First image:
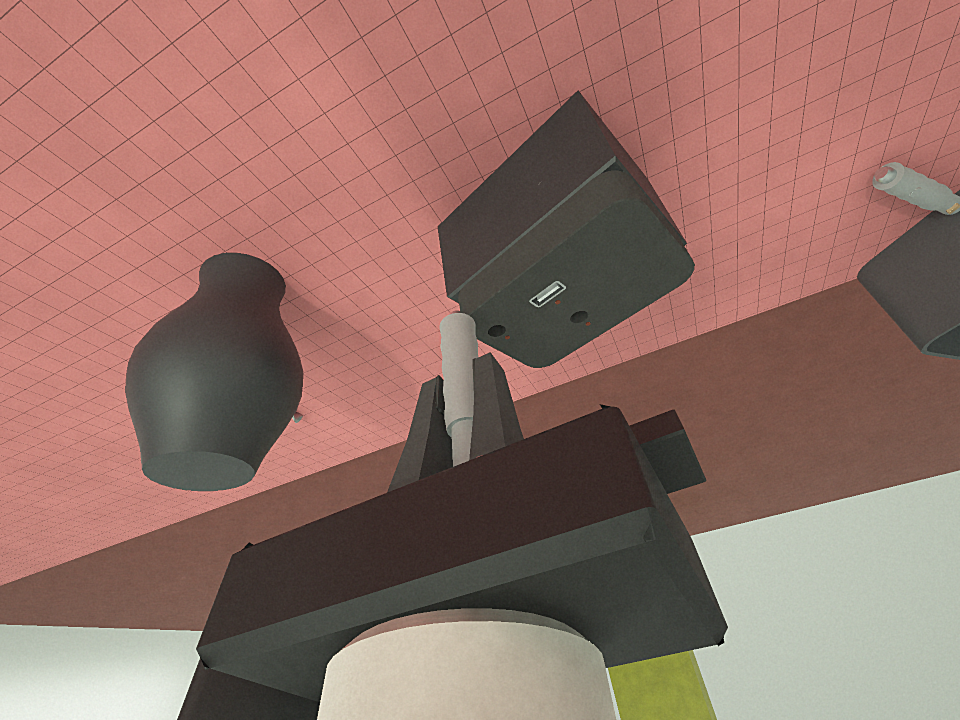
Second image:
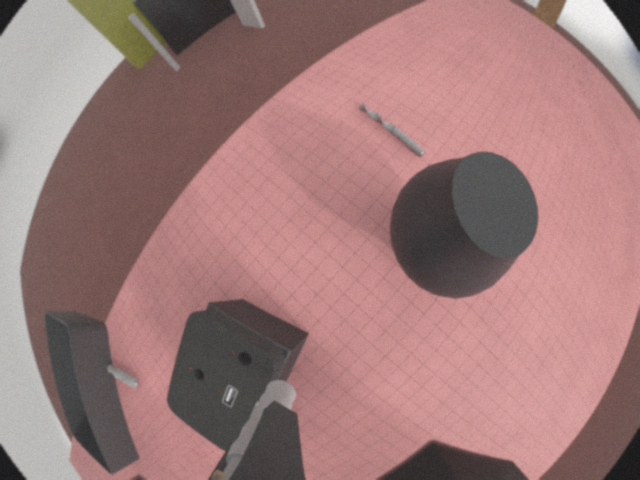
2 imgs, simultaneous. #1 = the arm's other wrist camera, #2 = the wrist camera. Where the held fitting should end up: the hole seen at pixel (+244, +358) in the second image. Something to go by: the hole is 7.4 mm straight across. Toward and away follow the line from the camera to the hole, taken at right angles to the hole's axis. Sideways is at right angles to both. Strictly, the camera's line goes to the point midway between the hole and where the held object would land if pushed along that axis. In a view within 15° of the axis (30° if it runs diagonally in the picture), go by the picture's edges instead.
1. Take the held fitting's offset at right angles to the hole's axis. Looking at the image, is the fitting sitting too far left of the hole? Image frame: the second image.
No

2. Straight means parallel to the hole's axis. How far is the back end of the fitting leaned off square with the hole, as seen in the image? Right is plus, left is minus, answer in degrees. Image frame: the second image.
8°
